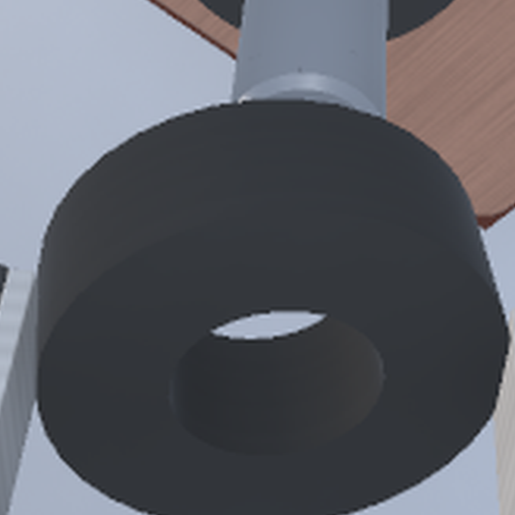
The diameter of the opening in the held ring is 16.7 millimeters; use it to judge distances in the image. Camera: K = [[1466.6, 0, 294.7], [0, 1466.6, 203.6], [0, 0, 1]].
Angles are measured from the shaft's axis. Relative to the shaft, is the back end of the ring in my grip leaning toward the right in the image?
Yes
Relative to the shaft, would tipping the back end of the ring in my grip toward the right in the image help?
No
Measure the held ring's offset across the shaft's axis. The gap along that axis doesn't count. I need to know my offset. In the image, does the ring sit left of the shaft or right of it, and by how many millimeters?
Left of it, 2.8 mm
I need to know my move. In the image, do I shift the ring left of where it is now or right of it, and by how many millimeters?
Right of it, 2.8 mm
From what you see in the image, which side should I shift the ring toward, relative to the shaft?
The right
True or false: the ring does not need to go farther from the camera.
True
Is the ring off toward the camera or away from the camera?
away from the camera
